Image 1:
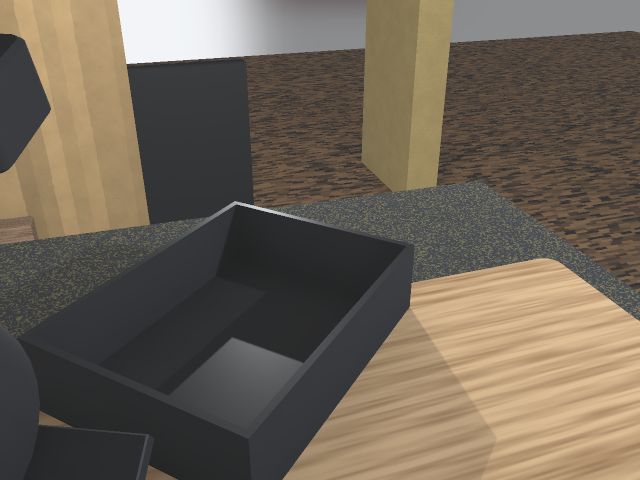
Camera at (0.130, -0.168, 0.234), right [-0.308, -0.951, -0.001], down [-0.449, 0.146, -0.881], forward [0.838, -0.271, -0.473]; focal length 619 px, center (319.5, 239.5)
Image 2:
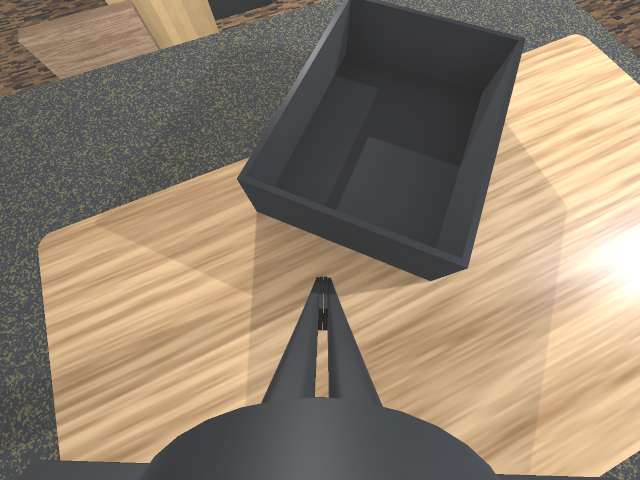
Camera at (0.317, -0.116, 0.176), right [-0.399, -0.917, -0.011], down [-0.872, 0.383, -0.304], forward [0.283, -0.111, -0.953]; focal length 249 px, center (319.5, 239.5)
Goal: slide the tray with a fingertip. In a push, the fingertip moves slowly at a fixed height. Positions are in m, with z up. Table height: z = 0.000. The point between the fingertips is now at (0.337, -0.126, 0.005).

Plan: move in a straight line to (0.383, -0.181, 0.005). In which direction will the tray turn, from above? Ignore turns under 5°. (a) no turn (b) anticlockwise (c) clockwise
a
